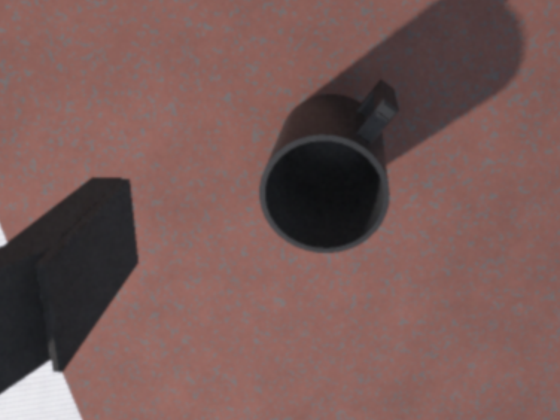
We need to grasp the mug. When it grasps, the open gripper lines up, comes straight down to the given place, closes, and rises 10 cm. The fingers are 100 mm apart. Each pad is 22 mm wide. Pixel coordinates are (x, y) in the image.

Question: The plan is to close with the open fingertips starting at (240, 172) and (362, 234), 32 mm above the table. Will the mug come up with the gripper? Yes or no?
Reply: No
